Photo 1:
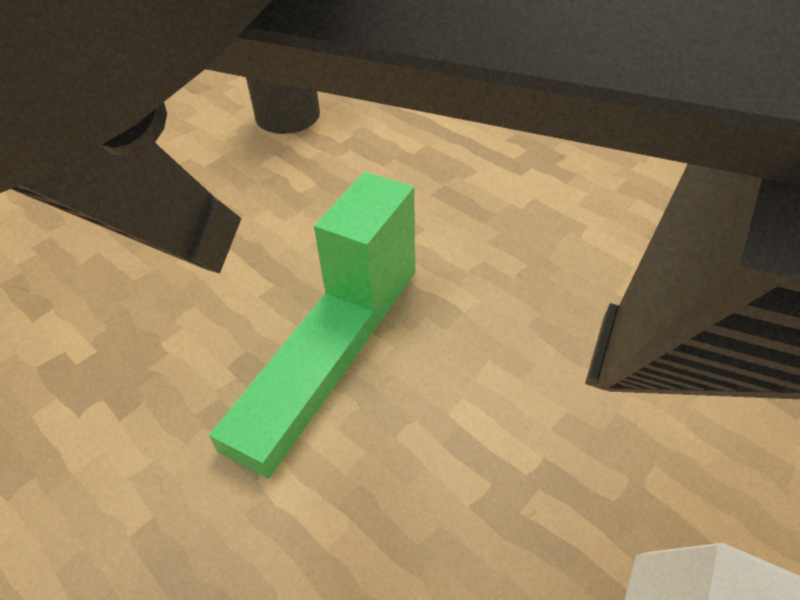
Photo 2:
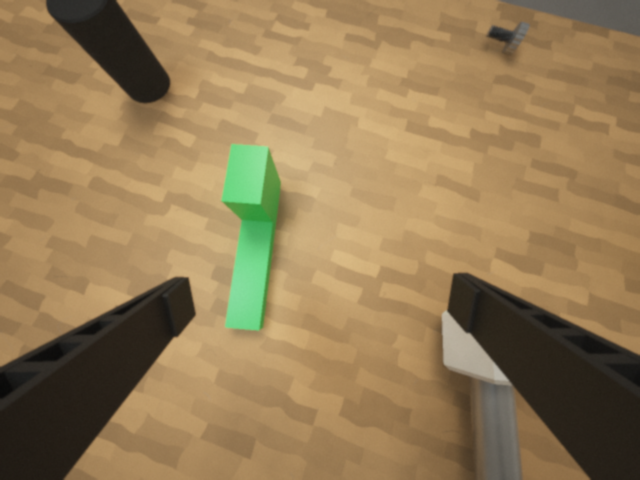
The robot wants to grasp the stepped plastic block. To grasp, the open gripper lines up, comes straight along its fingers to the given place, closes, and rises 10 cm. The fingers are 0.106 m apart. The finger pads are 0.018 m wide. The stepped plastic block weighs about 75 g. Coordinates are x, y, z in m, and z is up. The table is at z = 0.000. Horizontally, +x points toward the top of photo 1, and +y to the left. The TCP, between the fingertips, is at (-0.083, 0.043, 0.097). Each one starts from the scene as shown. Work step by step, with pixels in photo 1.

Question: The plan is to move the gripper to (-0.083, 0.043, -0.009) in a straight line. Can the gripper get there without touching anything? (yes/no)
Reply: Path of the gripper's tip: (397, 293) to (405, 474)
Height above the table: 0.097 m to -0.009 m
After 0.080 m, a finger hits the stepped plastic block at (265, 416).
Answer: no

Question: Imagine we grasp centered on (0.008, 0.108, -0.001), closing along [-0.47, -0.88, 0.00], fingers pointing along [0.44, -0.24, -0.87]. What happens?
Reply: Open fingertips: (189, 261) and (365, 333)
Their height above the table: -0.001 m
Way in: a finger hits the stepped plastic block at (348, 345).
Answer: A finger hits the stepped plastic block on the way in.
